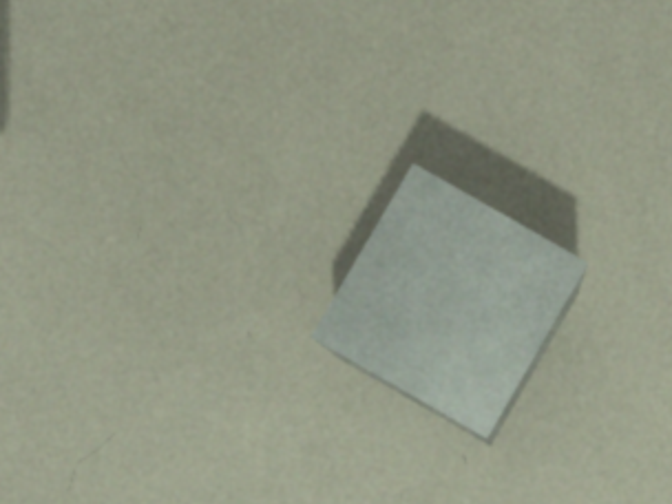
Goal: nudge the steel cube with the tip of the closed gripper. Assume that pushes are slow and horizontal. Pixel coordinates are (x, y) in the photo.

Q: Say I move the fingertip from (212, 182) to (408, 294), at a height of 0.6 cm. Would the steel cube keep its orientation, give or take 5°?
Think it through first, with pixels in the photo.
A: In the photo, it goes mostly right.
The center of mass is at (454, 314). Projected to the push's height, it's at (457, 323).
The push's line passes through the center of mass.
Pushing right, through the center of mass, slides it with almost no turn.
Answer: Yes
